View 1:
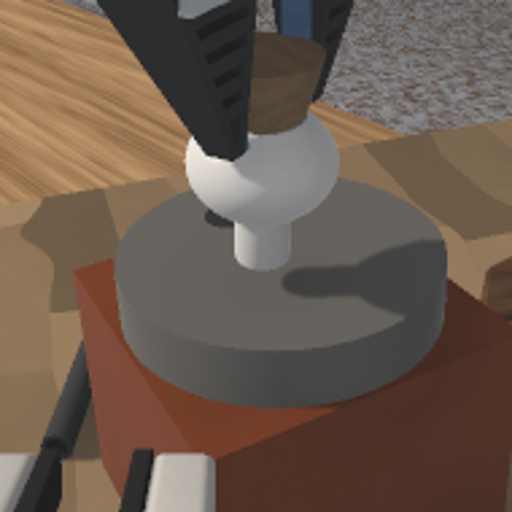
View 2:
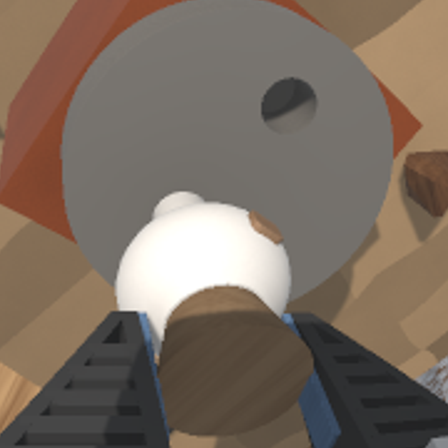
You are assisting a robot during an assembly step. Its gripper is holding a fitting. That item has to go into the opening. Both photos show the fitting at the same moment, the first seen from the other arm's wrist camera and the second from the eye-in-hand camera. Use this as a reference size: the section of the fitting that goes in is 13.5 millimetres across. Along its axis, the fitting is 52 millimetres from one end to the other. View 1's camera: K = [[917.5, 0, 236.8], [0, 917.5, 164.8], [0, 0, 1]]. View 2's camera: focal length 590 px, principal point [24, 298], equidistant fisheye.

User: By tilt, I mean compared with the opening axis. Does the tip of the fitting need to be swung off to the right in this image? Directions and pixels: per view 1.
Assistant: Yes.
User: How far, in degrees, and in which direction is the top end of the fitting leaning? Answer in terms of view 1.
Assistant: 2° to the right
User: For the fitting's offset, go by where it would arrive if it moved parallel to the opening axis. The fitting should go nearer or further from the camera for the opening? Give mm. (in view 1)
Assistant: Further, 35 mm.
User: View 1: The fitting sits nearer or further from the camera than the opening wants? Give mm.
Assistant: Nearer, 35 mm.
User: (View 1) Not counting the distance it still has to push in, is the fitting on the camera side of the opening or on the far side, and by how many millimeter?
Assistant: On the camera side, 35 mm.
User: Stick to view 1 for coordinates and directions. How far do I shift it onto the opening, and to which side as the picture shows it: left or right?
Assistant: 8 mm to the left
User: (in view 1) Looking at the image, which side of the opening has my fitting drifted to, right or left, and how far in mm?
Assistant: Right, 8 mm
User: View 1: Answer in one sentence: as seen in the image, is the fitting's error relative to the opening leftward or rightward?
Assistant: Its error is rightward.
